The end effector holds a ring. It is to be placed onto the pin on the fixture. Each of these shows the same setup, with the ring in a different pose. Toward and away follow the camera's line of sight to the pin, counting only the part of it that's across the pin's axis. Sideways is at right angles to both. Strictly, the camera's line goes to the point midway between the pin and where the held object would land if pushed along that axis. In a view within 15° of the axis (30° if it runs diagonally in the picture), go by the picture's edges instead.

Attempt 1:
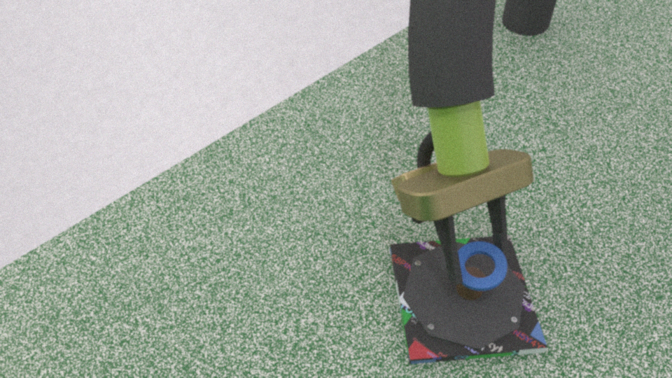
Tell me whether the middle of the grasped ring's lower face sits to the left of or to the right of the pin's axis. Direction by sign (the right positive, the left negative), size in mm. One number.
+3.5
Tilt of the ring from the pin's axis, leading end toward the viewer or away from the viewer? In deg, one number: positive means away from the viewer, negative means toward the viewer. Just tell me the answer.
+9
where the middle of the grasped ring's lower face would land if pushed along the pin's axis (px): (477, 274)

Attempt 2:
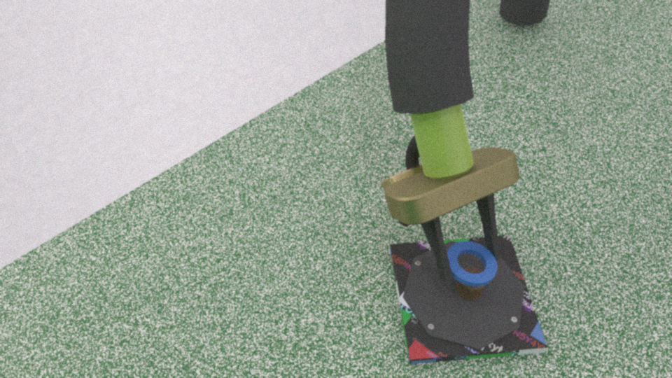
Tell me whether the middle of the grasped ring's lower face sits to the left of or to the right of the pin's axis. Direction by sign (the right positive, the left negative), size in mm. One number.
-5.7
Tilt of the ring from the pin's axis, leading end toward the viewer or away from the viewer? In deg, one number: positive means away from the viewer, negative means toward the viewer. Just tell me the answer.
-6
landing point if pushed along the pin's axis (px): (469, 269)

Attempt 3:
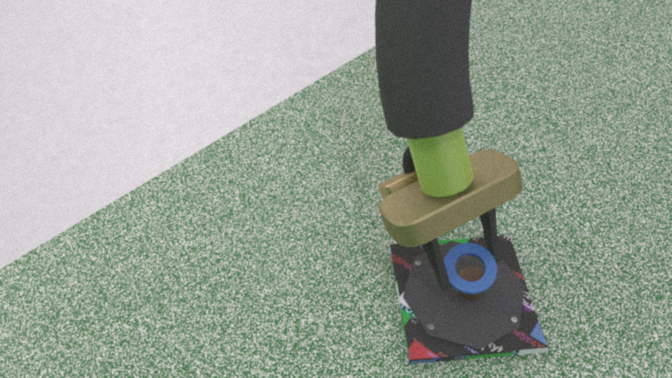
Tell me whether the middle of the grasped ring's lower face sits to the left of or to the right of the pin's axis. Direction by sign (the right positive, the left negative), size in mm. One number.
-5.2
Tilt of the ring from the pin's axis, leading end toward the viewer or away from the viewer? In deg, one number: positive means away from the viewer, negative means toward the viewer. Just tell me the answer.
+13
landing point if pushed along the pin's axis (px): (467, 276)

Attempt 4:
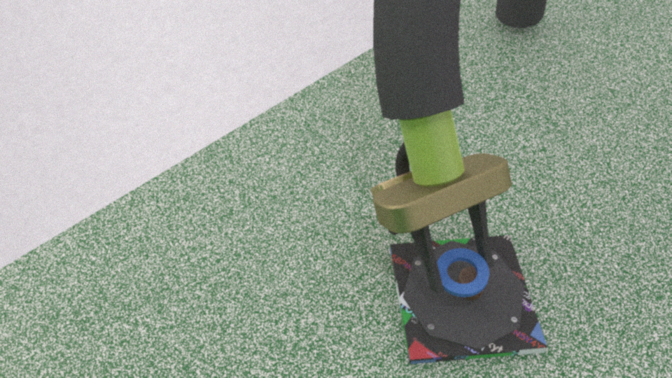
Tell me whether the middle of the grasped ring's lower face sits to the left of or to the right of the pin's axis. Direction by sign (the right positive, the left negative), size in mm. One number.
-10.9
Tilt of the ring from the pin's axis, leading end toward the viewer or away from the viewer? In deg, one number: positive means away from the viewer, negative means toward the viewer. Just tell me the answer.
+3
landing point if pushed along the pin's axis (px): (459, 280)

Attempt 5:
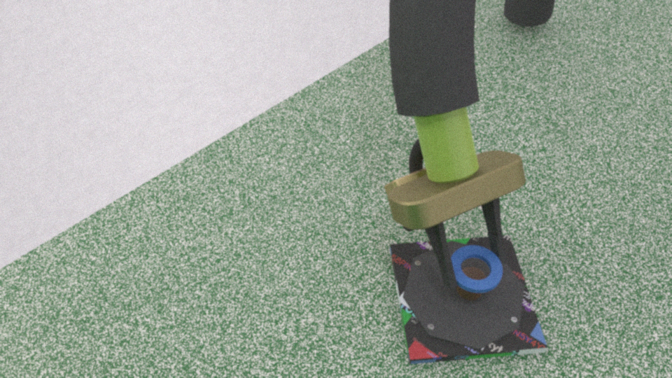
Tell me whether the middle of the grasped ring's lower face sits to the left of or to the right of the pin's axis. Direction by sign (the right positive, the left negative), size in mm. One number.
0.0
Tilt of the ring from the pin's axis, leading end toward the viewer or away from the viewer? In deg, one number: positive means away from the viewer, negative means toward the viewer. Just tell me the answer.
0
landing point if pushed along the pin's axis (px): (472, 277)

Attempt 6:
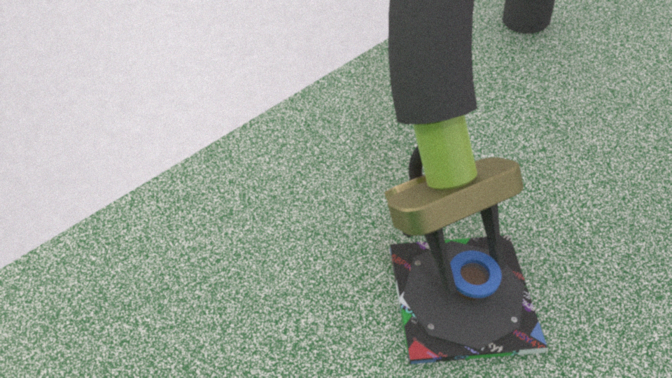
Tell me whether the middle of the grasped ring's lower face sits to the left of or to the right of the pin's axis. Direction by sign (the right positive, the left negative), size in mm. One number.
+0.6
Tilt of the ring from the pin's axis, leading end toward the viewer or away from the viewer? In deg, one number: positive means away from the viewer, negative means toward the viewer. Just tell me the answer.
0
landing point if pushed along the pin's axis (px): (473, 276)

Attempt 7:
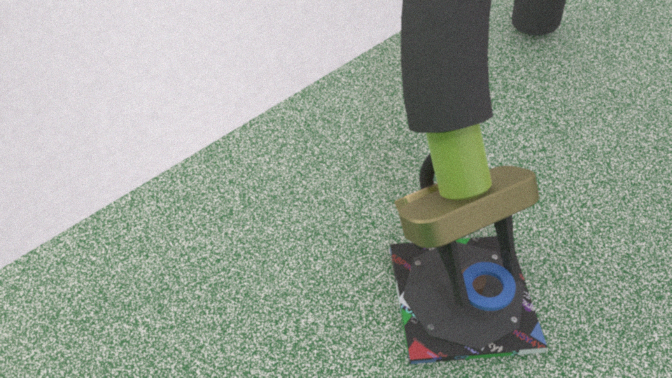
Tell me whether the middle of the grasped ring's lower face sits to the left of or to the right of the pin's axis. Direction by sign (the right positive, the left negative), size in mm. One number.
+15.6
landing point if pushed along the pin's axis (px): (485, 293)

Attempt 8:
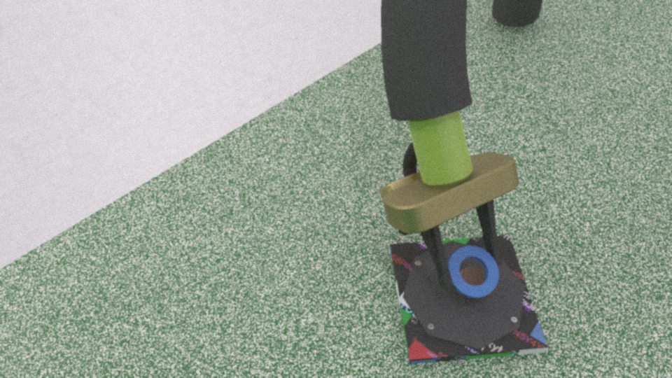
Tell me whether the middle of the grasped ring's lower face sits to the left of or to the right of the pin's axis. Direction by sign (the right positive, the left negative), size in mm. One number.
-2.4
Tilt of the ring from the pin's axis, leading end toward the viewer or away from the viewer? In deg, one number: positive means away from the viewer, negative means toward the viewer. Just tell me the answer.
+13
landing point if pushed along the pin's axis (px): (470, 277)
